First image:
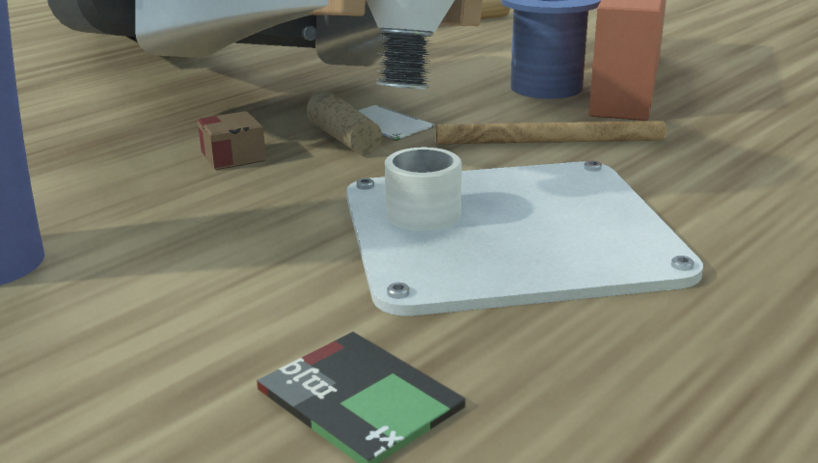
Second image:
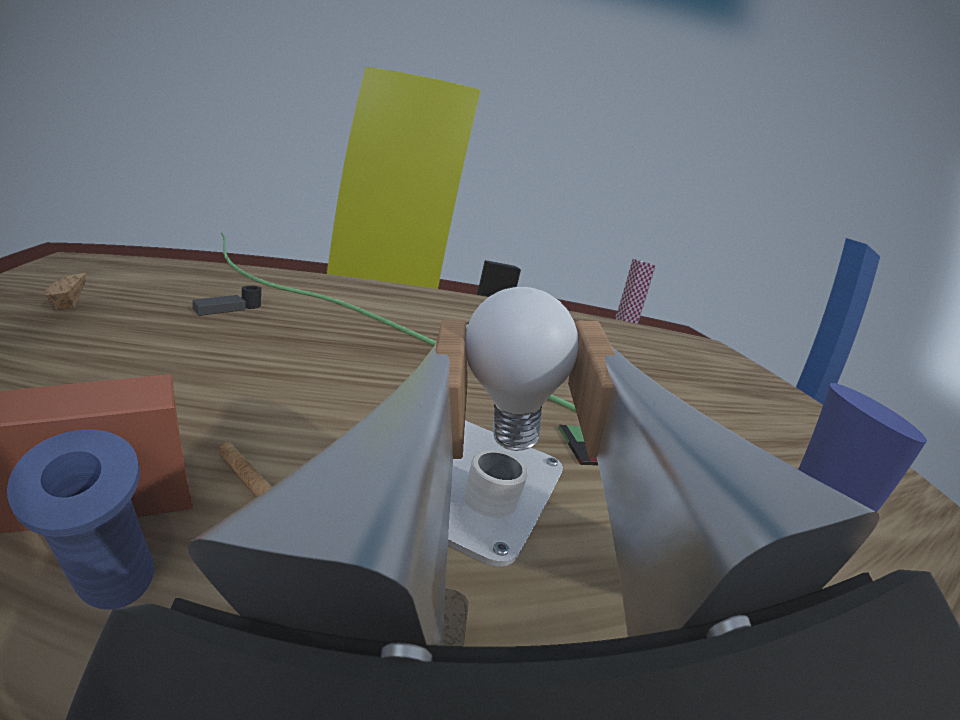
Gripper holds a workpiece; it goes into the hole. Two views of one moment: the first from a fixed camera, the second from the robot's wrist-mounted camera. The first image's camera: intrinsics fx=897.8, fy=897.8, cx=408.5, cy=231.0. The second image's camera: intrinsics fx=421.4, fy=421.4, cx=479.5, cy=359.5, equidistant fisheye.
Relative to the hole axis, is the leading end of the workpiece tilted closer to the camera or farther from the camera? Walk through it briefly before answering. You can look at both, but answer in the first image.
If it were straight, the workpiece would be seen about 73° from end-on
It's seen about 87° from end-on
Its back end leans 87 - 73 = 14° farther from the camera, so its leading end points closer to the camera
Answer: Closer
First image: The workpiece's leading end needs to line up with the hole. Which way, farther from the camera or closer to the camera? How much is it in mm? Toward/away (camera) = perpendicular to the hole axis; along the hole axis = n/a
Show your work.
The first image: leading end at (402, 86), hole at (423, 160)
The second image: leading end at (516, 436), hole at (500, 465)
Let g be the gap along the axis, d the offset away from the first image's camera, and s the offset to the right in the first image
s ≈ -4.8 mm
In the first image it looks 18.4 mm out along the axis: 0.93 g + 0.38 d = 18.4
In the second image it looks 9.7 mm out along the axis: 0.83 g - 0.52 d + 0.21 s = 9.7
Solving: g = 17.1 mm, d = 6.7 mm
Answer: 6.7 mm closer
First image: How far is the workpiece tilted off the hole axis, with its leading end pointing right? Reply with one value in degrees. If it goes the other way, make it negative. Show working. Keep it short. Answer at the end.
Leading end at (402, 86)
20 mm back along its center line: (408, 4)
If it were straight, that would be at (401, 6)
The difference has a component of 6.7 px right
At about 4.12 px/mm, that's 6.7 / 4.12 = 1.6 mm
Its back end leans asin(1.6 / 20) = 5° that way, so its leading end points left
Answer: -5
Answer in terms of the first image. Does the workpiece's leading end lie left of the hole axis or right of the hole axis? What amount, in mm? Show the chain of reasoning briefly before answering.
Leading end at (402, 86), hole at (423, 160)
Gap along the axis ≈ 17.2 mm
Pushed straight in, it lands at (404, 151)
Its miss has a component of 18.9 px left
Scale that way ≈ 3.92 px/mm
Offset = 18.9 / 3.92 = 4.8 mm
Answer: 4.8 mm left
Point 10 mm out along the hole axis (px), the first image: (422, 123)
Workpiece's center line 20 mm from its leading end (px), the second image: (519, 380)
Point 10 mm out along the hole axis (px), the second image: (507, 441)
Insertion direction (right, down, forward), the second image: [-0.21, 0.91, 0.35]
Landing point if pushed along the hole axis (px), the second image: (502, 480)
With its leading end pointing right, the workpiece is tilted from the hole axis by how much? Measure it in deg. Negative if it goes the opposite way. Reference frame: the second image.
10
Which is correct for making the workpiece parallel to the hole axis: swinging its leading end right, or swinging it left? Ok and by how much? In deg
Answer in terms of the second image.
10° left
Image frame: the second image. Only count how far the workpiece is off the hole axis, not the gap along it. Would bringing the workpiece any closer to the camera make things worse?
Yes
